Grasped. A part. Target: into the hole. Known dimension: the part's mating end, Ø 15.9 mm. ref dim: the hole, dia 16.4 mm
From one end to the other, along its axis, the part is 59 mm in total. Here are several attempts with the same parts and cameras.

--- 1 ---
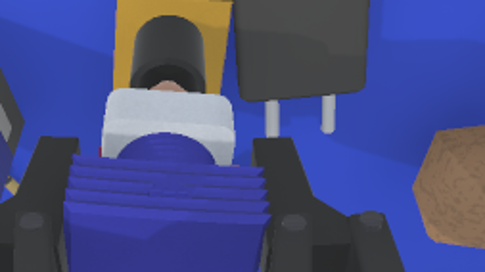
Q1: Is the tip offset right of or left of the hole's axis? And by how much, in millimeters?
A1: 0 mm
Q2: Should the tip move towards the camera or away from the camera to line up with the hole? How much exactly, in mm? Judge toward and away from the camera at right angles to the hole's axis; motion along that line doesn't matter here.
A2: 0 mm
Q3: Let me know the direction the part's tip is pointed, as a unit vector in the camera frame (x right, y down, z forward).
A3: [0.00, -0.42, 0.91]

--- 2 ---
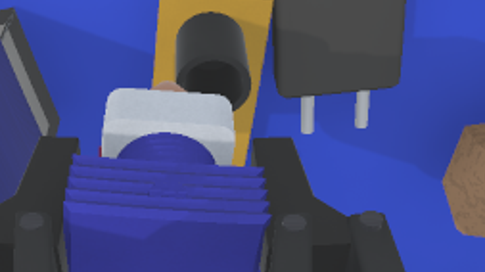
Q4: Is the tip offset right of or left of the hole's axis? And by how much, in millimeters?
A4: left, 12 mm
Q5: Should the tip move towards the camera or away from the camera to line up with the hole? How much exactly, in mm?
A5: away, 1 mm
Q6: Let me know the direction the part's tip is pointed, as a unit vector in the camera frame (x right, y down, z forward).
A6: [0.00, -0.42, 0.91]

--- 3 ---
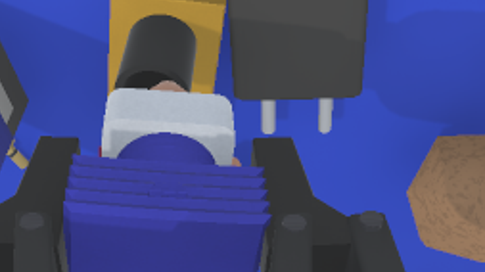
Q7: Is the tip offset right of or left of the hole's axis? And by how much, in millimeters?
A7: right, 4 mm
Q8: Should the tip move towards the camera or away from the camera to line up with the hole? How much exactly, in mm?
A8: away, 3 mm
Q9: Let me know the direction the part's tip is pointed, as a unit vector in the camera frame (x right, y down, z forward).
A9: [0.00, -0.42, 0.91]

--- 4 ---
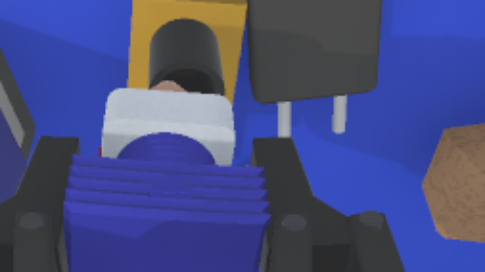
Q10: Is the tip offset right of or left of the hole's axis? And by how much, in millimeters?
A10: left, 5 mm
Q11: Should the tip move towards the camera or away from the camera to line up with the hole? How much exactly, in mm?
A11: away, 1 mm
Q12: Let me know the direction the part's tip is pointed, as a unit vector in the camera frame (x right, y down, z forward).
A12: [0.00, -0.42, 0.91]

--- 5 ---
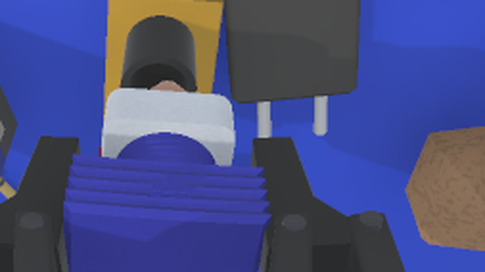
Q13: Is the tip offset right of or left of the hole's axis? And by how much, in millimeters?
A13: right, 2 mm
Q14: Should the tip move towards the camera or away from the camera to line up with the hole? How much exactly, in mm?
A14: 0 mm
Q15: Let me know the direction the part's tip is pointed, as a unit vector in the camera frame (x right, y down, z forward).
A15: [0.00, -0.42, 0.91]

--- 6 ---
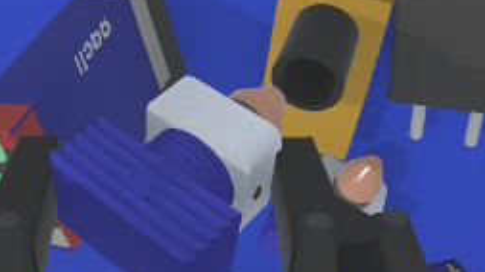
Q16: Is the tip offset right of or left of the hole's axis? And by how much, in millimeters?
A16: left, 6 mm
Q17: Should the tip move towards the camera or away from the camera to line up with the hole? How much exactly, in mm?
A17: away, 2 mm
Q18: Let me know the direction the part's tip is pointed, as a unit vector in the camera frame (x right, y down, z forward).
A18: [0.65, -0.40, 0.65]

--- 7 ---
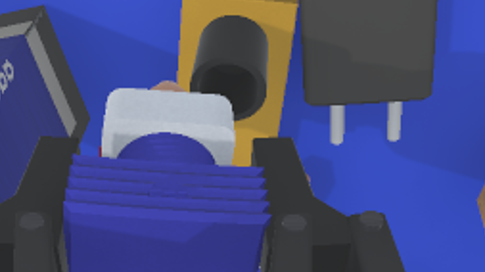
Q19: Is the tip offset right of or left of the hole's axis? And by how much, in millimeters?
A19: left, 16 mm
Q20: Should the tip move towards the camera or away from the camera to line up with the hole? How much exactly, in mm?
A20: towards, 3 mm
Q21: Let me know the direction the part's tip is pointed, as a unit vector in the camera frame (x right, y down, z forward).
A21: [0.00, -0.42, 0.91]

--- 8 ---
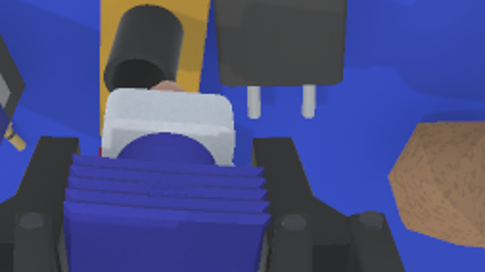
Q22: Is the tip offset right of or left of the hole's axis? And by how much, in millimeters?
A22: right, 8 mm
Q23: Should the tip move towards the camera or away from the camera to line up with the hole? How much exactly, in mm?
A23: away, 7 mm
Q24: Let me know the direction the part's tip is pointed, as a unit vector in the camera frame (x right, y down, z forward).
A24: [0.00, -0.42, 0.91]
